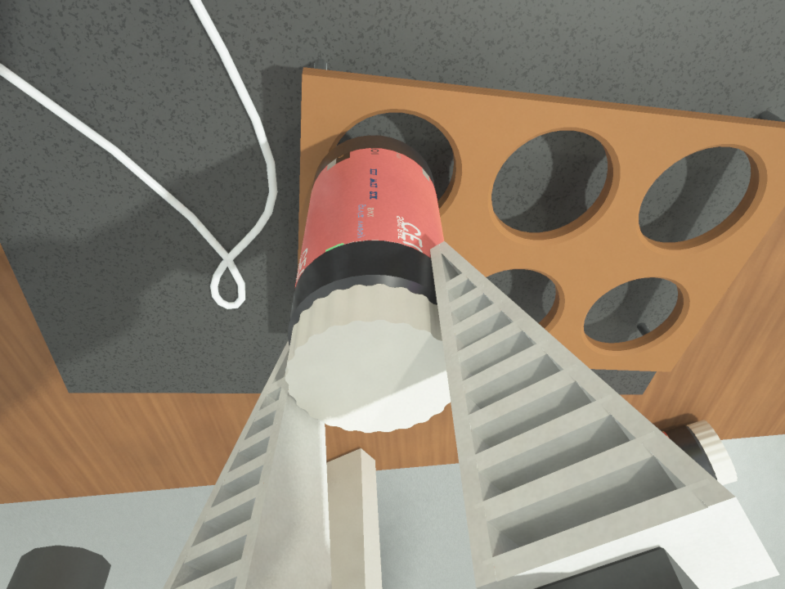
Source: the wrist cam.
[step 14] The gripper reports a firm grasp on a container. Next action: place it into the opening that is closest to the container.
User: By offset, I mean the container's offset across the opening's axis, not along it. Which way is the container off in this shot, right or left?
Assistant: It's off to the left.

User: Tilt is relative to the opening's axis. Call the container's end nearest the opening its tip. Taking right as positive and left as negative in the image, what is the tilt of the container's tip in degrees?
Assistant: 3°
